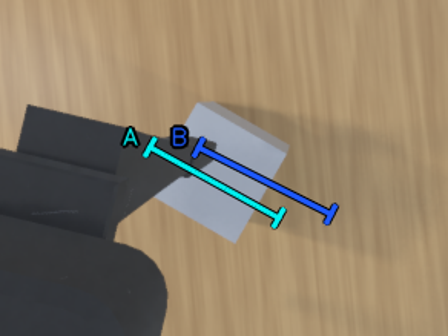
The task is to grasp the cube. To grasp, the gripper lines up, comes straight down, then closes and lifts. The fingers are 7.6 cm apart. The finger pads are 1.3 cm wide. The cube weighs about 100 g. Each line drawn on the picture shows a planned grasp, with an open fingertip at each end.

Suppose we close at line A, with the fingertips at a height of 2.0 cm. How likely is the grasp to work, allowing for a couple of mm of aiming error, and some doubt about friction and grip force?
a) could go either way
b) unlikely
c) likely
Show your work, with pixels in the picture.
Open fingertips: [150, 147] and [278, 218]
Way in: clear.
The fingers overlap it by 2.8 cm from their tips.
Width at the pads: 4.8 cm
Once gripped, the pads press on it head-on.
Weight: about 100 g
Center of mass: [223, 166], 1.0 cm horizontally from the middle of where it's gripped
The pads can hold that.
Answer: c
